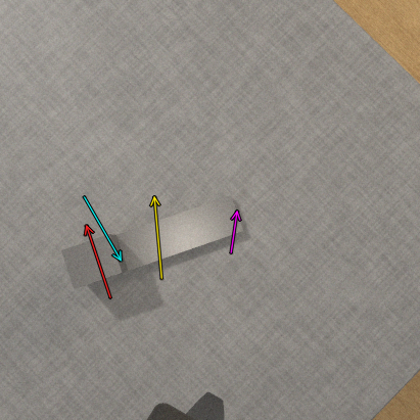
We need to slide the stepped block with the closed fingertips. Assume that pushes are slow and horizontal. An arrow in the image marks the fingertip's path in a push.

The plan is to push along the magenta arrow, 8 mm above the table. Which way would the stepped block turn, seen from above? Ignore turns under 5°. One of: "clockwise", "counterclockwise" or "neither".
counterclockwise
